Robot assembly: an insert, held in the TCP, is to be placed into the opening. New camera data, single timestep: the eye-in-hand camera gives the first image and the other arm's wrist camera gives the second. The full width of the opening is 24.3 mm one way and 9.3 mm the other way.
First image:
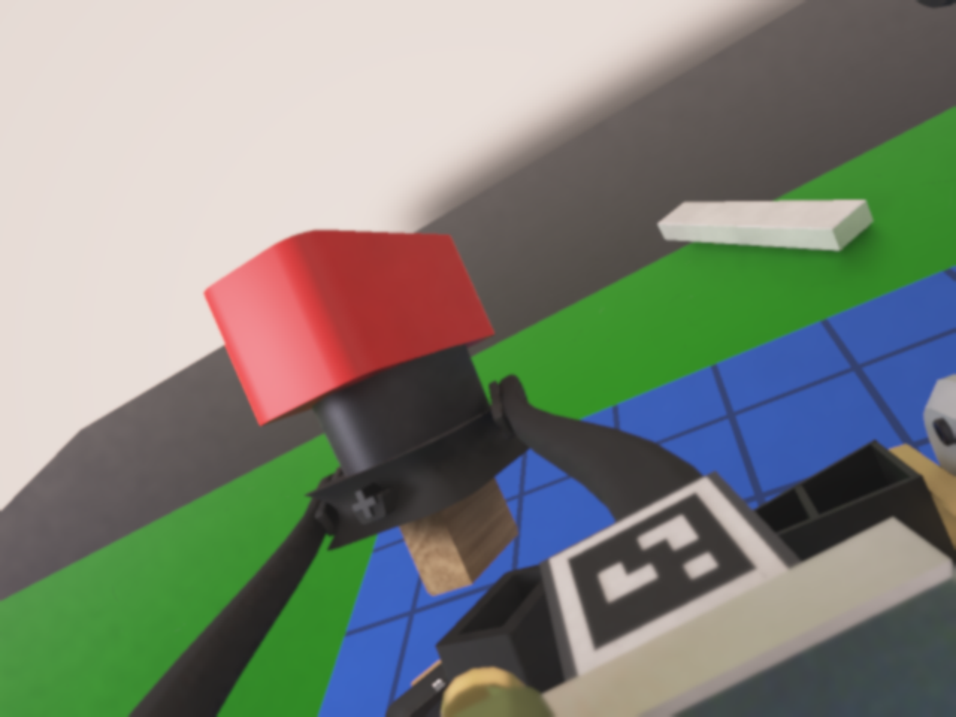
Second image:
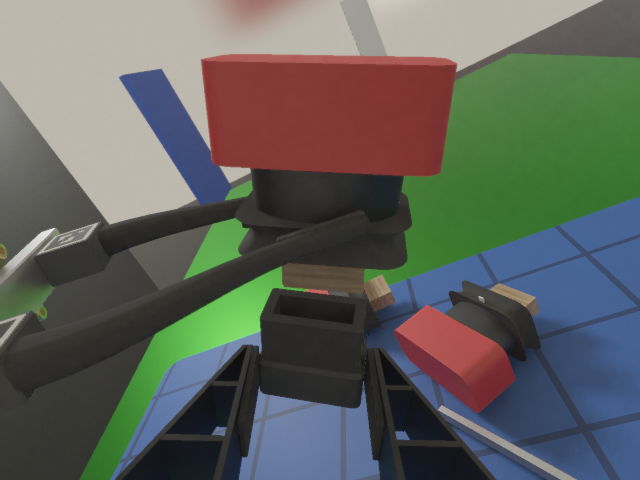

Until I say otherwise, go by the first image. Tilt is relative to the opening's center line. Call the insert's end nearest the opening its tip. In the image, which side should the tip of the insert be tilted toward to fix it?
Left

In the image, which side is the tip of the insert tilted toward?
Right

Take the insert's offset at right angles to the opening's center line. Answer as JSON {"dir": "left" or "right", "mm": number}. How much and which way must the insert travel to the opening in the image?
{"dir": "right", "mm": 2.9}

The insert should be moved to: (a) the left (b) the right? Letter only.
b

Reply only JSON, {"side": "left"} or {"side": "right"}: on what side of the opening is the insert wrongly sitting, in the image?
{"side": "left"}

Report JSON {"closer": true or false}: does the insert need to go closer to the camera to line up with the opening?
{"closer": true}

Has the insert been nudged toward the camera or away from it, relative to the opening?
Away from it

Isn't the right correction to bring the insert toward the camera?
Yes
